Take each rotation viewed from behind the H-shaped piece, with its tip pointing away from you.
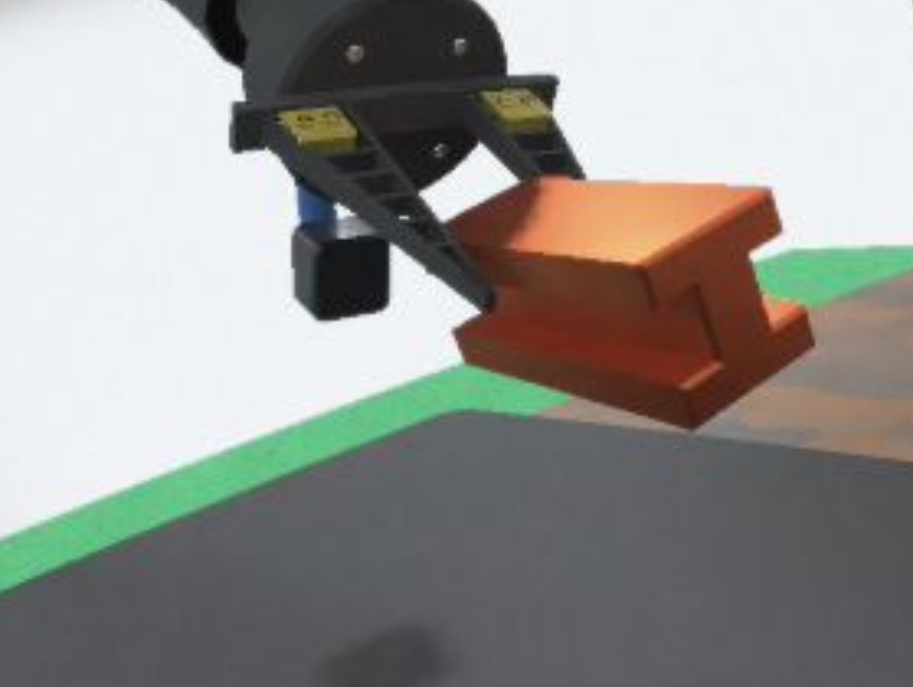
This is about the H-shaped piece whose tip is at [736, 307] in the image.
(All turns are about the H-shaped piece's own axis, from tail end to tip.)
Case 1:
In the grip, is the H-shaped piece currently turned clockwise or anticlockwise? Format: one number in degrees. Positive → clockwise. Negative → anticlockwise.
18
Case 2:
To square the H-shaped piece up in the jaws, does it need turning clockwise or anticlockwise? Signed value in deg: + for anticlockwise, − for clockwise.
18
